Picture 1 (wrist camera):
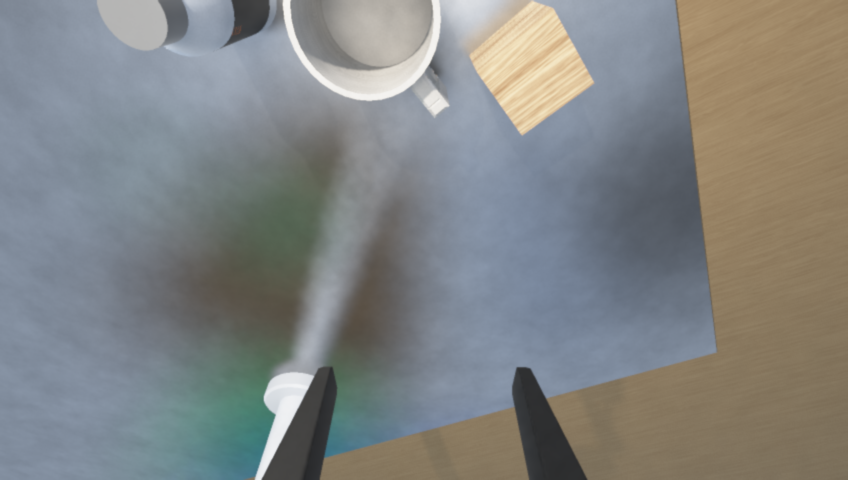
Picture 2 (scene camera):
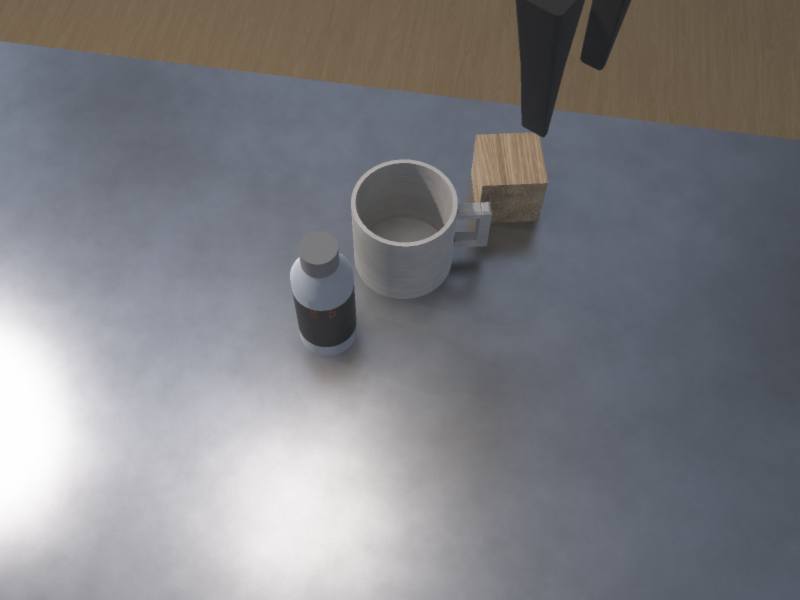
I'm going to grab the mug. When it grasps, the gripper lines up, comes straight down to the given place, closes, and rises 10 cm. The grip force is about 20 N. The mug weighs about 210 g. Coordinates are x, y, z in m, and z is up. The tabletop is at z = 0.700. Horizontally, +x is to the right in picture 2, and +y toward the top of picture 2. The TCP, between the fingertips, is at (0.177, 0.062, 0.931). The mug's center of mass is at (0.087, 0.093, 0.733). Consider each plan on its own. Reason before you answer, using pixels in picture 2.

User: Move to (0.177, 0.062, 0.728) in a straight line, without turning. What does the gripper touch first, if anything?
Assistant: Path of the gripper's tip: (563, 96) to (522, 270)
Height above the table: 0.231 m to 0.028 m
Nothing is in the way.
Answer: Nothing

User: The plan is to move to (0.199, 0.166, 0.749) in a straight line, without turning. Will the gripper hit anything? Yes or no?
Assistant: Path of the gripper's tip: (563, 96) to (543, 152)
Height above the table: 0.231 m to 0.049 m
After 0.207 m, a finger hits the wooden cube at (529, 179).
Answer: Yes
